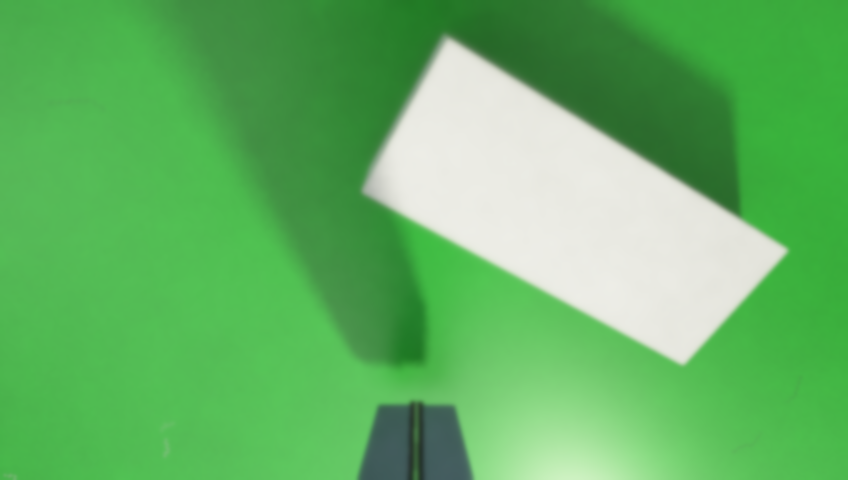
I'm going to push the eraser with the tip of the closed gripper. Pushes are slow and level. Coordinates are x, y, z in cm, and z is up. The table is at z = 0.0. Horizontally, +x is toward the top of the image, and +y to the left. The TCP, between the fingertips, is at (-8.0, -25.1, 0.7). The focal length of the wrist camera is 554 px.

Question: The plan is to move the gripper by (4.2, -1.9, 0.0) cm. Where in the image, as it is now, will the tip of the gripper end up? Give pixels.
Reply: (548, 184)

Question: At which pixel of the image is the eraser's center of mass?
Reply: (569, 206)

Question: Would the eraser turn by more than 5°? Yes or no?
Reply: Yes
